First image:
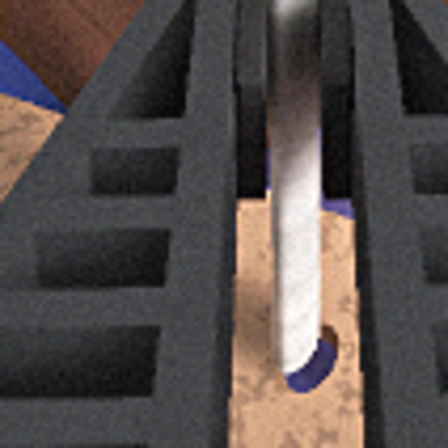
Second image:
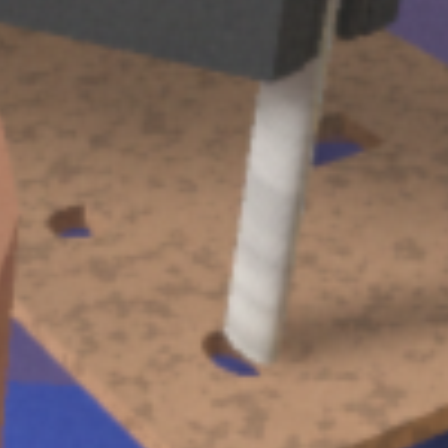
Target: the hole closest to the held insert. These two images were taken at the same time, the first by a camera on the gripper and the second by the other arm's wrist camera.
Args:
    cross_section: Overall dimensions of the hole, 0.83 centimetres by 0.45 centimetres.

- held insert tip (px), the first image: [296, 345]
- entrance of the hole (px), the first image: [311, 357]
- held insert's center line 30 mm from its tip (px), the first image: [294, 85]
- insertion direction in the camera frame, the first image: [-0.09, 0.77, 0.63]
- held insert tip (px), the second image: [251, 343]
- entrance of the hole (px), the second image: [234, 353]
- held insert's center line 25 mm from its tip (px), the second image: [290, 90]
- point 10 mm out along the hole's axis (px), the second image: [228, 256]
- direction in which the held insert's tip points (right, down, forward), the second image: [-0.14, 0.82, 0.56]
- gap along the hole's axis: 0.6 mm
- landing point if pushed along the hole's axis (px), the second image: [252, 348]
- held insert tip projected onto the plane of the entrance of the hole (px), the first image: [295, 349]
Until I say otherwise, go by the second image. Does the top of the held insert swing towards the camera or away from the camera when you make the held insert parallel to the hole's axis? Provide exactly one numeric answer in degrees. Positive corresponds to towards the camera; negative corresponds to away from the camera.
-1
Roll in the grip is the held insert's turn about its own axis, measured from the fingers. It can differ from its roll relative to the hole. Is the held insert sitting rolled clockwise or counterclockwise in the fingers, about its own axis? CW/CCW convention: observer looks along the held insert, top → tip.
clockwise
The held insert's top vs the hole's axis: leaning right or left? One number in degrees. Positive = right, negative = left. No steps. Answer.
10
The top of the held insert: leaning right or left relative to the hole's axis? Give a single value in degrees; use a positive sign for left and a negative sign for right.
-10
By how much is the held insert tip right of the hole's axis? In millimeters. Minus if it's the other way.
1.6
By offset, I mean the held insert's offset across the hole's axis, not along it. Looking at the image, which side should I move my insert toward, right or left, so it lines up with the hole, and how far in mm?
Left, 1.6 mm
